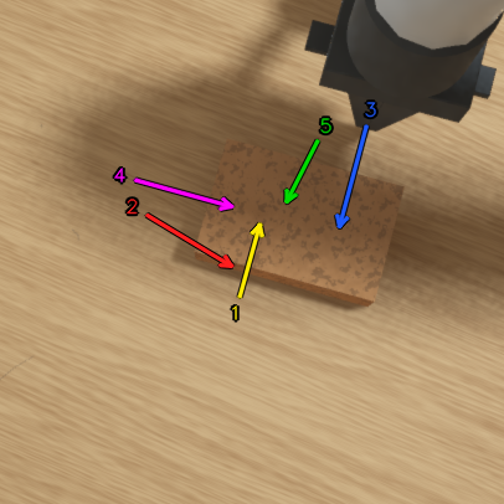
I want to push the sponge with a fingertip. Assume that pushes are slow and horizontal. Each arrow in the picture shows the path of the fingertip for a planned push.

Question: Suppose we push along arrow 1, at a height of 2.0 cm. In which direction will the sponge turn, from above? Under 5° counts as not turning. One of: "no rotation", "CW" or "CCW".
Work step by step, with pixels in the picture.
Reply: The push goes from (239, 296) to (259, 224).
In the picture, it goes mostly up.
The center of mass is at (298, 223).
The push's line passes left of the center of mass.
Pushing up, left of the center of mass, turns it clockwise.
Answer: CW
